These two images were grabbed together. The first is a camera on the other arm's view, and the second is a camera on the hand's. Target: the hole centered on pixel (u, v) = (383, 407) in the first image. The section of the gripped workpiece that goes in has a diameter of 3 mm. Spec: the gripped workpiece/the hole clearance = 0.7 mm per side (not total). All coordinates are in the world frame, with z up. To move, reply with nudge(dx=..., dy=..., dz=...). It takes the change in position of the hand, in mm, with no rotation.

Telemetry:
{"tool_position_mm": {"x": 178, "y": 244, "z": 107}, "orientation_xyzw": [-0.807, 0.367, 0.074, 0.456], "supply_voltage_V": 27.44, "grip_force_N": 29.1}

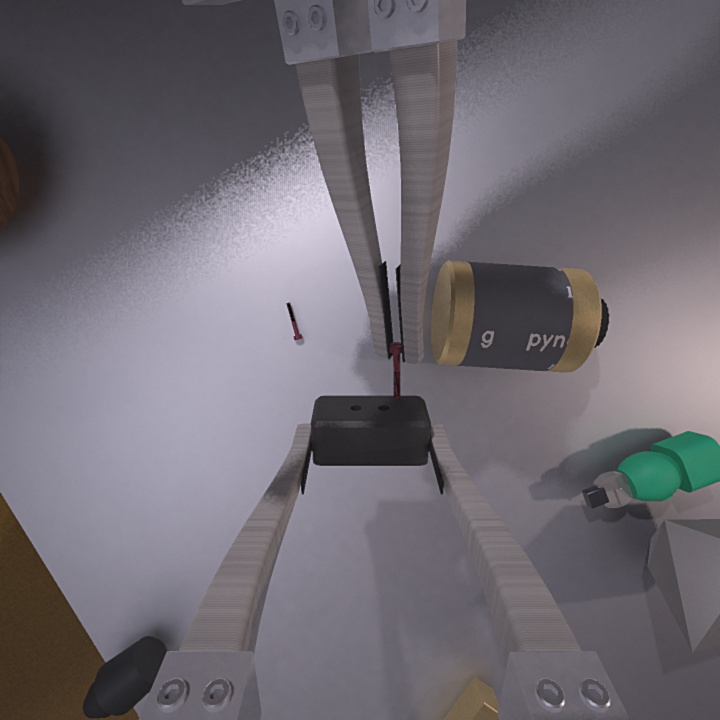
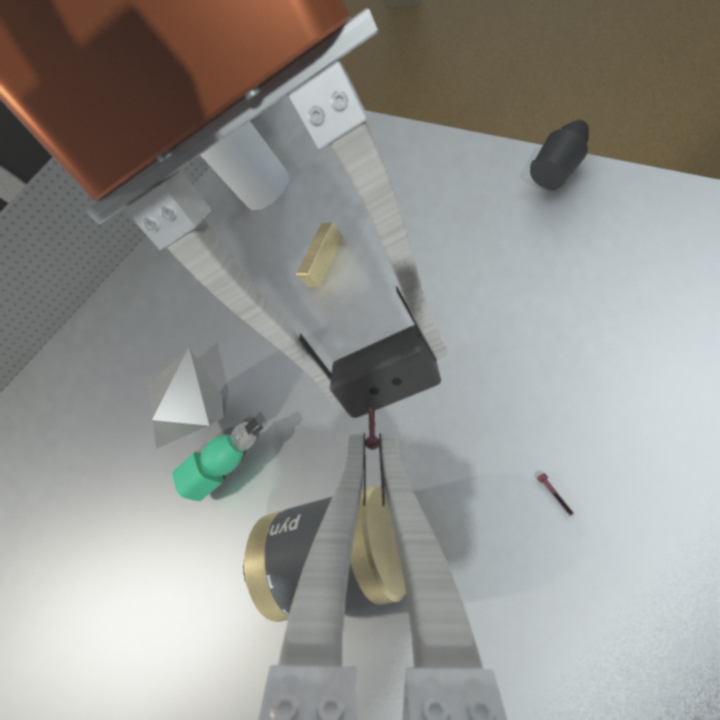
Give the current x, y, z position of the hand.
{"x": 178, "y": 244, "z": 107}
